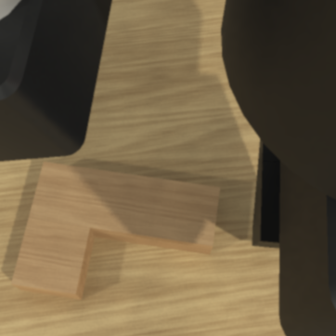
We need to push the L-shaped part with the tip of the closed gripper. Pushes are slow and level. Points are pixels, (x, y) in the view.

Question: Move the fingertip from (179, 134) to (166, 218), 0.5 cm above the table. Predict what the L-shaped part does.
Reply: It slides, and turns clockwise by about 20° (seen from above).
